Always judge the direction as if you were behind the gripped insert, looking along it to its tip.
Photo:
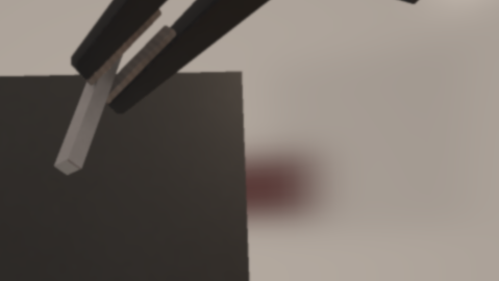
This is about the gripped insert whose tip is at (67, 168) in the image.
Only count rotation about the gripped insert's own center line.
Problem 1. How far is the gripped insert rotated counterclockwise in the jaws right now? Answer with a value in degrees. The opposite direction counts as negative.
-10.4
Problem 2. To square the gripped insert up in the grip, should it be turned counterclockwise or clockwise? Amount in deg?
10.4° counterclockwise
